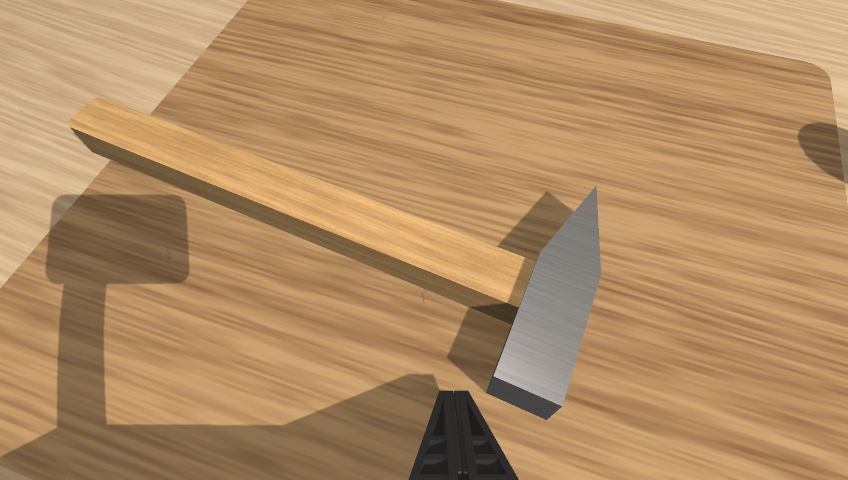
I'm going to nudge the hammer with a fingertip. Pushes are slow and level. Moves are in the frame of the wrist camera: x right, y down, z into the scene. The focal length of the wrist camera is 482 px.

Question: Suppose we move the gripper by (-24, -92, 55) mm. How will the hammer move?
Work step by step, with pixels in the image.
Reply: The push goes from (453, 409) to (393, 165).
In the image, it goes mostly up.
The center of mass is at (509, 291).
The push's line passes left of the center of mass.
Pushing up, left of the center of mass, turns it clockwise.
Answer: It slides, and turns clockwise by about 30° (seen from above).
